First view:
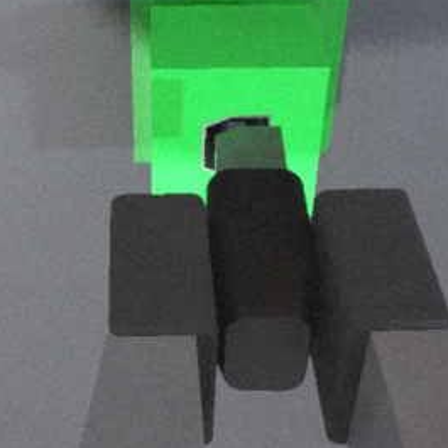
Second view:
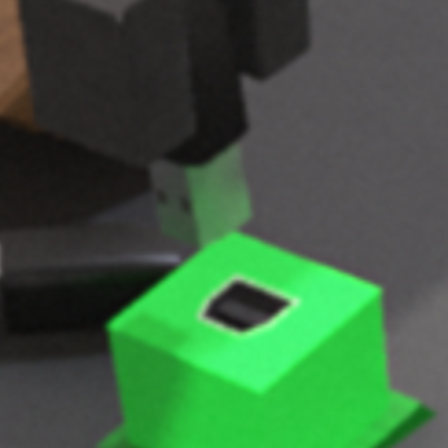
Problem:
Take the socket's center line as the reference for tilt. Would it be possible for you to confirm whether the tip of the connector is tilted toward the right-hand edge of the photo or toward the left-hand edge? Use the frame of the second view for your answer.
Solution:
It is tilted toward the right-hand edge.
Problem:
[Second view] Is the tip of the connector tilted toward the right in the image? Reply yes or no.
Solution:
yes
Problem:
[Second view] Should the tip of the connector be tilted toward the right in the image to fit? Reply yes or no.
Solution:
no
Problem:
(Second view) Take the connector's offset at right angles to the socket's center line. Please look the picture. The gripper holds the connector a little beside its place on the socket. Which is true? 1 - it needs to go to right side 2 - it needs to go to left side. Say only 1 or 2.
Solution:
1
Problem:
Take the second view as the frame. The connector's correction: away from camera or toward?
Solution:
Toward the camera.
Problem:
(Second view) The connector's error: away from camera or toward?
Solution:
Away from the camera.
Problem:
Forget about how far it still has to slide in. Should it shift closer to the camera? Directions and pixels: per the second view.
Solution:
Yes
